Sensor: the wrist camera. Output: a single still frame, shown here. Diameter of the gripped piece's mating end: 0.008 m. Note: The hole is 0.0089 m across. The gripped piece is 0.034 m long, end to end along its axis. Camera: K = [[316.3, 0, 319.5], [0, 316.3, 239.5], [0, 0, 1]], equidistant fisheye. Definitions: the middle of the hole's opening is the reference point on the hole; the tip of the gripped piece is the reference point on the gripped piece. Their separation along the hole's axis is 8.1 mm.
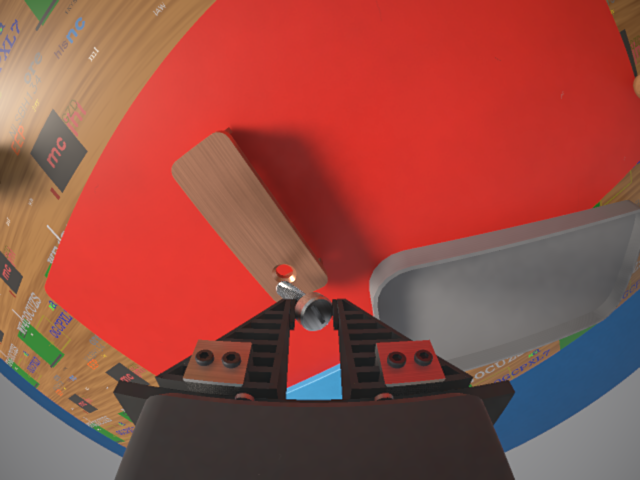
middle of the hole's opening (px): (284, 273)
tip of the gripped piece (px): (283, 287)
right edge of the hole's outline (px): (292, 275)
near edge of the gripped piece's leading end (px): (282, 280)
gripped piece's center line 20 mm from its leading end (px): (302, 302)
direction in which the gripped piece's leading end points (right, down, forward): [-0.51, -0.19, 0.84]
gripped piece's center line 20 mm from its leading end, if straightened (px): (279, 316)
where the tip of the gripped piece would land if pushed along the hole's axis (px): (284, 277)
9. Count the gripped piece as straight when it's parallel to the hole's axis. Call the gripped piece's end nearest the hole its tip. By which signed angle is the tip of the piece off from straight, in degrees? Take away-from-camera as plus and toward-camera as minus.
+23°
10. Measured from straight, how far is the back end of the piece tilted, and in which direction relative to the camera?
23°, toward the camera
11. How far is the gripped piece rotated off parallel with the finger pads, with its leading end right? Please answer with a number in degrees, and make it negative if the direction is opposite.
-29
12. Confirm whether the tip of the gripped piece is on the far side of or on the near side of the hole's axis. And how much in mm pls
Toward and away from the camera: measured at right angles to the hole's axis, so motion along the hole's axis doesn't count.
far side, 2.4 mm
